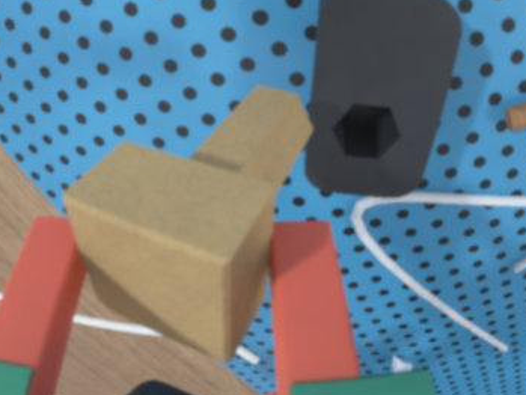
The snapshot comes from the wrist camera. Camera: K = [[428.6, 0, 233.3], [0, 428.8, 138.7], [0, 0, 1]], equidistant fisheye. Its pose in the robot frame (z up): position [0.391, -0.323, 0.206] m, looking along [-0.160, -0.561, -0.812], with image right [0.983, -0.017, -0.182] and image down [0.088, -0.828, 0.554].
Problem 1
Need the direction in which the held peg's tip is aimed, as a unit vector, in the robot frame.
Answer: [0.25, -0.02, -0.97]
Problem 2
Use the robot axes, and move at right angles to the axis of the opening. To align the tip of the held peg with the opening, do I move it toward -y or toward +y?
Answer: -y
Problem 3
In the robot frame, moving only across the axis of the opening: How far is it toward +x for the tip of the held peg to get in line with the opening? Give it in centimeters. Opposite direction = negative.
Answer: 3.13
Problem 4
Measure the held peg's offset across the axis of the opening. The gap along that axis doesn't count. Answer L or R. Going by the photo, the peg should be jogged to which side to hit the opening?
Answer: R
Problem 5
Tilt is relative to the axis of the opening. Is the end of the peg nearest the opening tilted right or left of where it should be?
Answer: right
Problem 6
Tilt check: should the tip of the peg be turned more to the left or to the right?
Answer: left
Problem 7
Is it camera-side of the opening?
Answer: Yes.
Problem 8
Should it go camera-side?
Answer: No.
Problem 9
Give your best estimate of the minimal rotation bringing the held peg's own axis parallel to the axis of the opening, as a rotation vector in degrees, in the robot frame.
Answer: [1, 14, 0]
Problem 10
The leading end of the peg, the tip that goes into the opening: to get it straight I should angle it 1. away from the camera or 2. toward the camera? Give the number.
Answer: 2
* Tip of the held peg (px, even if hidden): [275, 119]
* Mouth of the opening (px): [366, 132]
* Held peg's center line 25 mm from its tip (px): [243, 162]
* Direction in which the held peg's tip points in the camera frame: [0.42, -0.50, 0.76]
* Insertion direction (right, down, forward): [0.18, -0.55, 0.81]
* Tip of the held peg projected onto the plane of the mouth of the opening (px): [279, 97]
